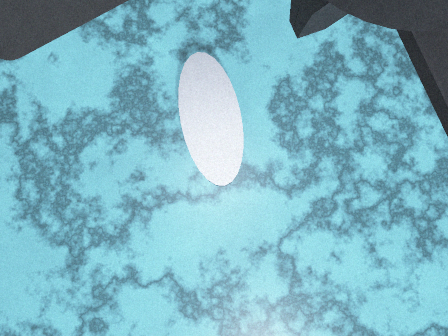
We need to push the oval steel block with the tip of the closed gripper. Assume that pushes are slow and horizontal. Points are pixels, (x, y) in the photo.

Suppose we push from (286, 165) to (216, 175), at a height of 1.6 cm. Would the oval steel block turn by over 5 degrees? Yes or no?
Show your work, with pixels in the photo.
In the photo, it goes mostly left.
The center of mass is at (211, 120).
The push's line passes below the center of mass.
Pushing left, below the center of mass, turns it clockwise.
Answer: Yes
